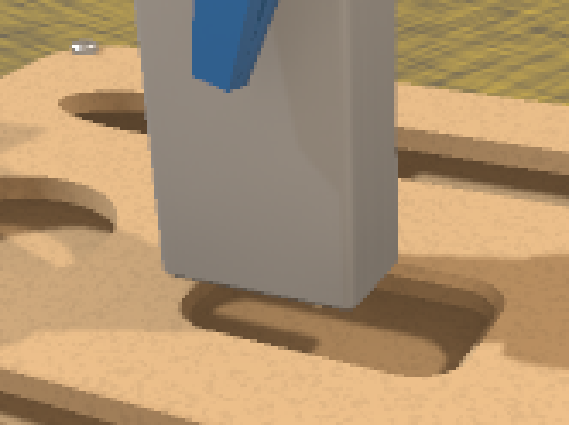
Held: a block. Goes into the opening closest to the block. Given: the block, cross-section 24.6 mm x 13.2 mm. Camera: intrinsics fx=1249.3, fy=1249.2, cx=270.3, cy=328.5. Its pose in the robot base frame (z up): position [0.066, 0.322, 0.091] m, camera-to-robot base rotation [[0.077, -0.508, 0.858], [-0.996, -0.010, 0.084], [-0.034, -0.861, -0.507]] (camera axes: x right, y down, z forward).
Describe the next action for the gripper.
Move the block 7.0 mm right and 3.8 mm to the near side. Then slide it straight in.
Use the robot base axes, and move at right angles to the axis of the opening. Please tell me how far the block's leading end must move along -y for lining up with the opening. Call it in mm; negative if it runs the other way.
7.2
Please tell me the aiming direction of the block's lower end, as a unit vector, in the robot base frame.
[-0.01, -0.02, -1.00]
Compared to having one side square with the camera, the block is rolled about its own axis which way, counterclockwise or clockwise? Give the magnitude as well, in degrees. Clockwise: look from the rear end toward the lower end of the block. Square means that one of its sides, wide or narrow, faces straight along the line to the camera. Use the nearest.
clockwise, 29°
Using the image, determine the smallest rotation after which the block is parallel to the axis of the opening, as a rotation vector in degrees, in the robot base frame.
[1, -1, 0]
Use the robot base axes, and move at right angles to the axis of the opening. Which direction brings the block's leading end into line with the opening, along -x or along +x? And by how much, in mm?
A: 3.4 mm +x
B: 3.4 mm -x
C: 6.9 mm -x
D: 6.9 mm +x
B
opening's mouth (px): (341, 302)
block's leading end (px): (279, 270)
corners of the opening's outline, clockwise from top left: (172, 315), (258, 239), (507, 289), (443, 380)
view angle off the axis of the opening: 61°
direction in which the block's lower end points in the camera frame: [0.05, 0.87, 0.50]
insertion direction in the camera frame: [0.03, 0.86, 0.51]
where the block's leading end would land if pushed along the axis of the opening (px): (280, 287)
